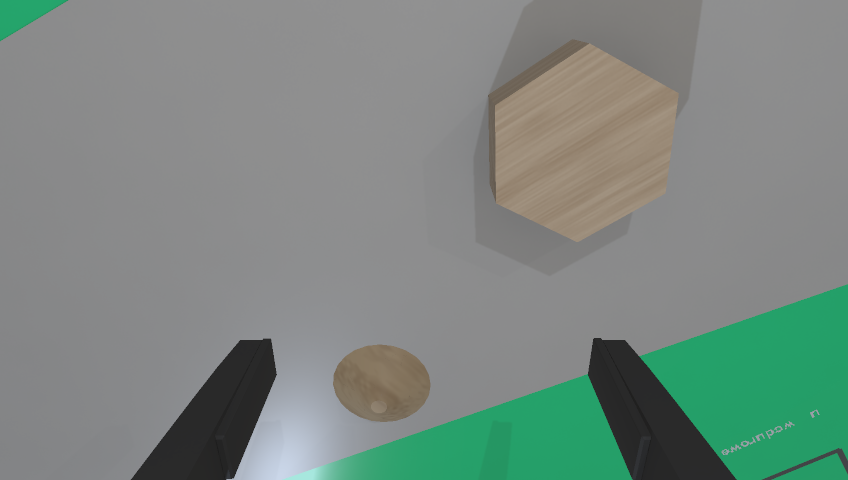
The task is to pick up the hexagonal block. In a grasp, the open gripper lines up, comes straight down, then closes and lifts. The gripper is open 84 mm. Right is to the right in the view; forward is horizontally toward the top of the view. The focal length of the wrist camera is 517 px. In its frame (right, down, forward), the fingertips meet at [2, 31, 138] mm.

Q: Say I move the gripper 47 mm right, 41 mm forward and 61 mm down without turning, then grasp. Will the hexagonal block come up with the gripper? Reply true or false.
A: true

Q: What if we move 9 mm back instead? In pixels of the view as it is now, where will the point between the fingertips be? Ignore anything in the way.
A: [431, 384]

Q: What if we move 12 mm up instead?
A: [431, 387]
